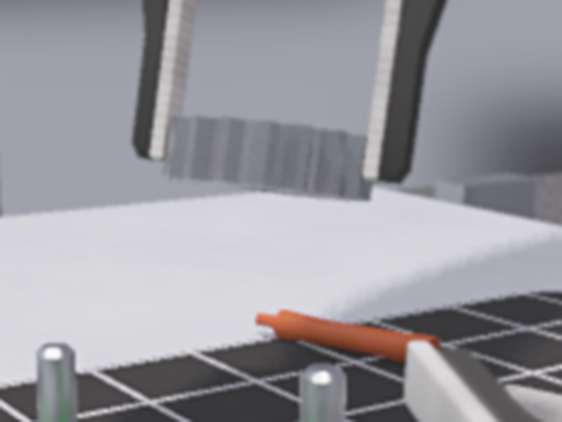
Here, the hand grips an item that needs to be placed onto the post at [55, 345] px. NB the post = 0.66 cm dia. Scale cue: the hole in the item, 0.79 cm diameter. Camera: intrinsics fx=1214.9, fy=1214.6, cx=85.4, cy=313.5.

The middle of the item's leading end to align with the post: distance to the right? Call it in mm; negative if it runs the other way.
-32.5

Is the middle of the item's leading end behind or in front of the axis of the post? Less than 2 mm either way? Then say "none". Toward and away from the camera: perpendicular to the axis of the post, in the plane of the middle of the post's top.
in front

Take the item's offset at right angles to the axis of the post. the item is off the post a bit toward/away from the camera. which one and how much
toward, 10.9 mm

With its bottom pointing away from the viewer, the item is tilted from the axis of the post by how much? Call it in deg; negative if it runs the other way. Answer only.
-10

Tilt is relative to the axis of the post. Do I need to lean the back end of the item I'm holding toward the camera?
Yes.

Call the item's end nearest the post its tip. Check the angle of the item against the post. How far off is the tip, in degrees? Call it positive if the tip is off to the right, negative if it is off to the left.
-8°

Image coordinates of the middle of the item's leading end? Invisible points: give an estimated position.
(265, 190)

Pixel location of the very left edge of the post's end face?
(41, 345)

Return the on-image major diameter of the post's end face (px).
28 px

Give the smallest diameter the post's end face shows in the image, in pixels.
8 px

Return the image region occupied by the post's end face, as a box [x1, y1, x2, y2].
[41, 341, 69, 349]

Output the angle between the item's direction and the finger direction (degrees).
0°

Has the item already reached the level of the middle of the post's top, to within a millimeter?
no

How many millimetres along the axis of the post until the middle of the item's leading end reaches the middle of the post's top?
26.2 mm

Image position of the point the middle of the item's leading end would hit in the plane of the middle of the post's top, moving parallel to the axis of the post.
(264, 362)
